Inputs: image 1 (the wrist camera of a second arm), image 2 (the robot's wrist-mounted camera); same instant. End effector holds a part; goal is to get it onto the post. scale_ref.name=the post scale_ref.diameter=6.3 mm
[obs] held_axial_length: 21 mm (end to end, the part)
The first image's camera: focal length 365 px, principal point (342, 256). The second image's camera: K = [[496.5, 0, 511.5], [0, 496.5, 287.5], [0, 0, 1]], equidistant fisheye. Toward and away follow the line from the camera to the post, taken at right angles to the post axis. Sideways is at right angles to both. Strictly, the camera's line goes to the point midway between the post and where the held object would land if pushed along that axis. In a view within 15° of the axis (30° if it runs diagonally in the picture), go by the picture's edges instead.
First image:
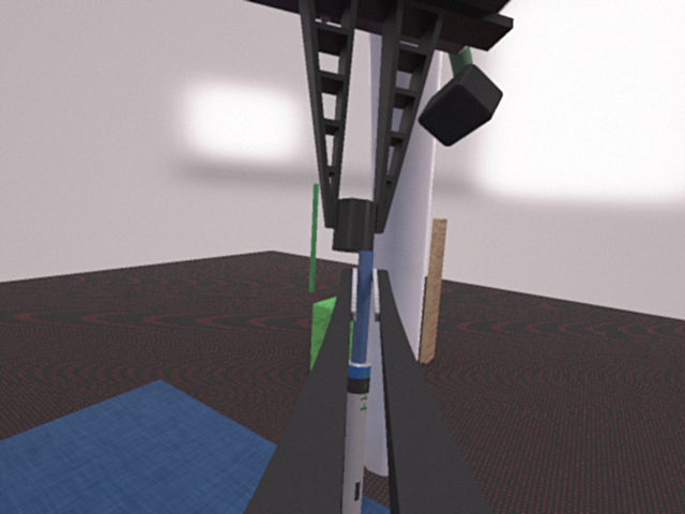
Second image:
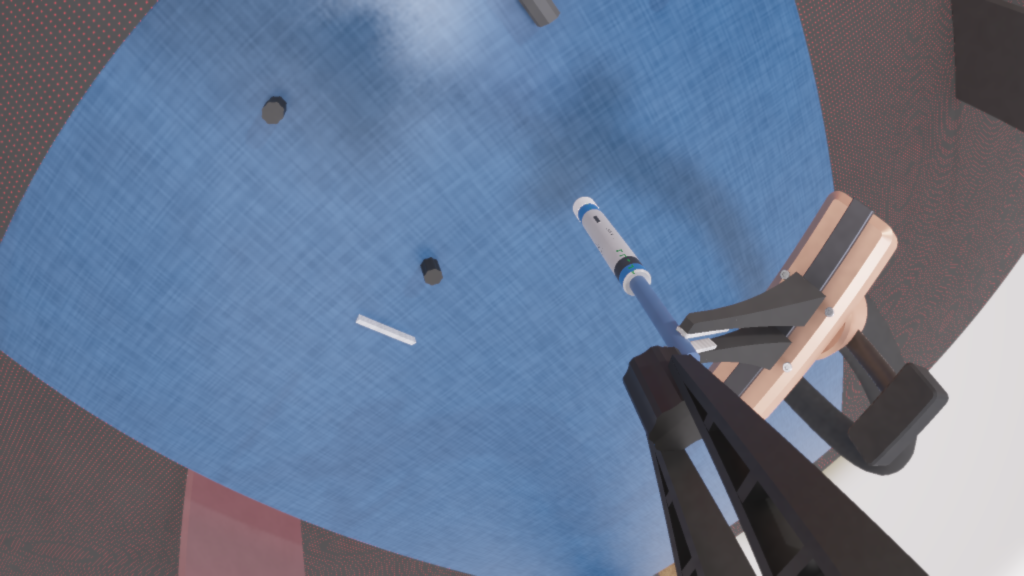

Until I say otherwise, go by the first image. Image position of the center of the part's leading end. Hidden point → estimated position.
(352, 251)

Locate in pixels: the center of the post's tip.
(366, 251)

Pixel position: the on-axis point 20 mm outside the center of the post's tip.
(370, 202)

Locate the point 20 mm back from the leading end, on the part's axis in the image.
(355, 205)

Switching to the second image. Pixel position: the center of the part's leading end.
(653, 371)

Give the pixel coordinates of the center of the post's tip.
(689, 361)

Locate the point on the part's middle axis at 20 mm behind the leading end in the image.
(681, 422)

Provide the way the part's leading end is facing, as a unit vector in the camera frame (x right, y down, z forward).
[-0.13, -0.49, 0.86]

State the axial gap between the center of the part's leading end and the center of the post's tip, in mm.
0.1 mm

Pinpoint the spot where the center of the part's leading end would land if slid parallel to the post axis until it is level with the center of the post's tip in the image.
(653, 370)

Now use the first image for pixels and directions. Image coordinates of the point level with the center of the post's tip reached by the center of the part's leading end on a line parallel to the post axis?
(352, 252)

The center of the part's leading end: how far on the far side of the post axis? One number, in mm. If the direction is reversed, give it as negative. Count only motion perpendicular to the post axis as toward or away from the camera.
9.1

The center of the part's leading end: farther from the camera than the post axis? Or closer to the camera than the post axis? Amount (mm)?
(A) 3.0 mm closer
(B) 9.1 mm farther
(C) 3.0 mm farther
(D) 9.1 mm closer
B

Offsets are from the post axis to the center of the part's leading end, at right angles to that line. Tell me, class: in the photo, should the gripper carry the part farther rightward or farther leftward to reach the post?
It should carry it farther rightward.

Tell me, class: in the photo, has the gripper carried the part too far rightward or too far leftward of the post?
It has carried it too far leftward.

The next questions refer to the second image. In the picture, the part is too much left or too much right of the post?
Too much left

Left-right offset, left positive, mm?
9.8 mm
